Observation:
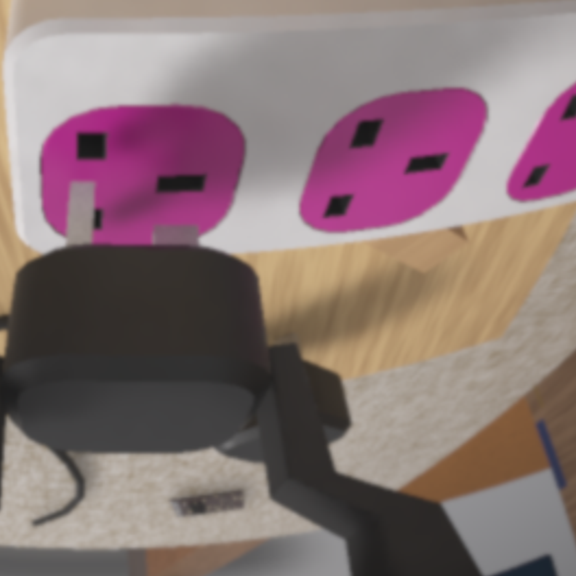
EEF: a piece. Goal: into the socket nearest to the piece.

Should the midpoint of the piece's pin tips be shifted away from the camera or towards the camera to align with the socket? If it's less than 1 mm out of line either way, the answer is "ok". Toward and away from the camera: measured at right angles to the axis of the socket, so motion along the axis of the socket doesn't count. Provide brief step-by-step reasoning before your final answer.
Leading end at x=134, y=229, socket at x=141, y=184
Gap along the axis ≈ 7.4 mm
Pushed straight in, it lands at x=131, y=198
Its miss has a component of 12.4 px away from the camera
Scale that way ≈ 3.2 px/mm
Offset = 12.4 / 3.2 = 3.9 mm
=> towards

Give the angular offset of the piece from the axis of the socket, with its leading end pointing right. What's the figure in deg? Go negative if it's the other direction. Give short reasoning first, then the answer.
Leading end at x=134, y=229
30 mm back along its center line: x=133, y=374
If it were straight, that would be at x=144, y=374
The difference has a component of 10.5 px left
At about 6.4 px/mm, that's 10.5 / 6.4 = 1.6 mm
Its back end leans asin(1.6 / 30) = 3° that way, so its leading end points right
=> +3
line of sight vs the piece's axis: 54°
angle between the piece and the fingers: 3°
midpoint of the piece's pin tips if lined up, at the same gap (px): x=144, y=216
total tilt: 3°
